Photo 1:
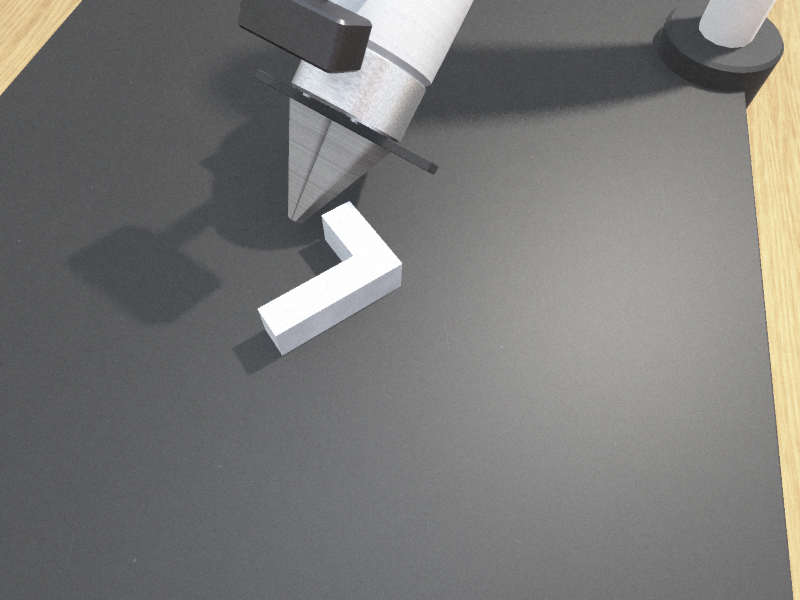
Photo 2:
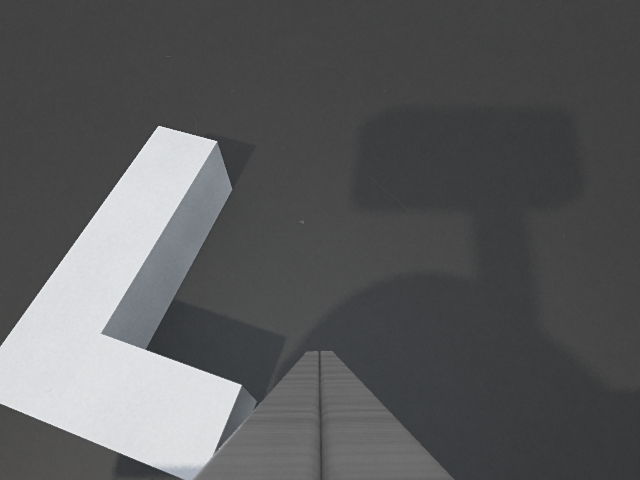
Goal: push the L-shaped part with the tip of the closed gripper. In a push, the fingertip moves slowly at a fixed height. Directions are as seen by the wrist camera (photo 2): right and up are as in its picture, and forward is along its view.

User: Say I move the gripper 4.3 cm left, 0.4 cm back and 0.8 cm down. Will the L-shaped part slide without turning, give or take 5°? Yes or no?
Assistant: No

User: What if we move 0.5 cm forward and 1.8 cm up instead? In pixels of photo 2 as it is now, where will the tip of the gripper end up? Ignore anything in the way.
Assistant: (319, 290)
